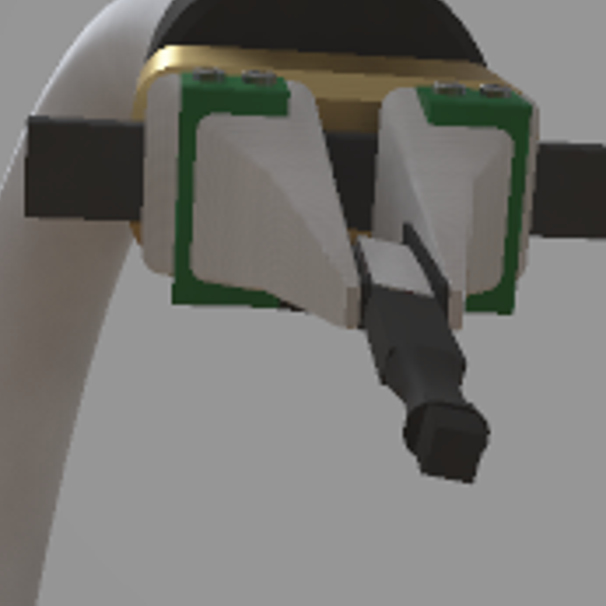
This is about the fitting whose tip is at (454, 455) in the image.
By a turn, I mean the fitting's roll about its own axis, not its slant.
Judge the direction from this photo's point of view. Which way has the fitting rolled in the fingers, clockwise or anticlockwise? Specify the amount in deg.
11° clockwise
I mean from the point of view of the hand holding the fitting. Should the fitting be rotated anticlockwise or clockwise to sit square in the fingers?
Clockwise
